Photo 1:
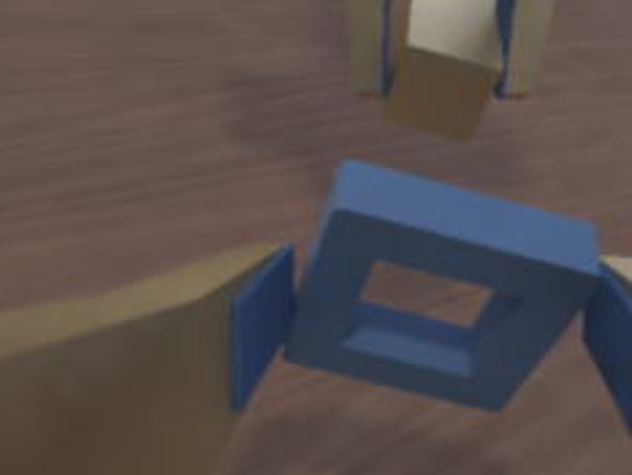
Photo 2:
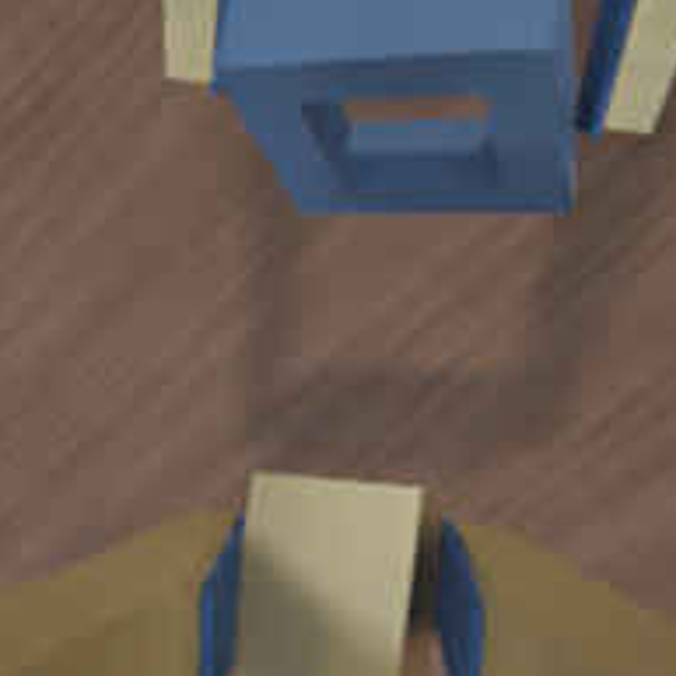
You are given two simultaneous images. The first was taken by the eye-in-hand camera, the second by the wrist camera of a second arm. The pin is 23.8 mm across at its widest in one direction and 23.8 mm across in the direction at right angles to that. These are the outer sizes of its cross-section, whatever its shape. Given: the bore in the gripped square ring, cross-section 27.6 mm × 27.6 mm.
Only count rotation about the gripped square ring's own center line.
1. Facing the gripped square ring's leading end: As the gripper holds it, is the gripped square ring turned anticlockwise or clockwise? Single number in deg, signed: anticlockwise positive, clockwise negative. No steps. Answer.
18

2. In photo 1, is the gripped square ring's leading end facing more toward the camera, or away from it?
away

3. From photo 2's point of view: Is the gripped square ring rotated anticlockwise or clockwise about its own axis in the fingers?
anticlockwise

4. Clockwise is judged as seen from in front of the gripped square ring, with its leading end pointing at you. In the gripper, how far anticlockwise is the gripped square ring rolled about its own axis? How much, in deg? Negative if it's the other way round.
18

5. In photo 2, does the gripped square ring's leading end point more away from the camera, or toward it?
toward
